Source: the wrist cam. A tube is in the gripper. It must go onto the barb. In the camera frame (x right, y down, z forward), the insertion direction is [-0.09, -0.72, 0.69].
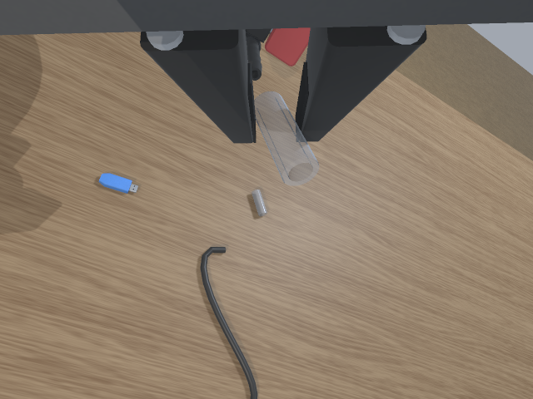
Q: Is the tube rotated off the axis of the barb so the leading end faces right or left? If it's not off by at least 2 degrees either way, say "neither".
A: left
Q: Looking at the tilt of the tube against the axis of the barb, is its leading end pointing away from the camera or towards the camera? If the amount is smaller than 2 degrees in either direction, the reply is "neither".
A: towards
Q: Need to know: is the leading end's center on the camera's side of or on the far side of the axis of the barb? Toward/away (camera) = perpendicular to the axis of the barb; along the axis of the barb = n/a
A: camera's side
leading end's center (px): [267, 105]
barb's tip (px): [254, 74]
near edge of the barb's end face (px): [253, 67]
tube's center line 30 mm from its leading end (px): [300, 172]
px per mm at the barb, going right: 2.6
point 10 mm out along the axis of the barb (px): [256, 87]
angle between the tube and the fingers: 66 degrees
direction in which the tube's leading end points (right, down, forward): [-0.29, -0.75, 0.59]
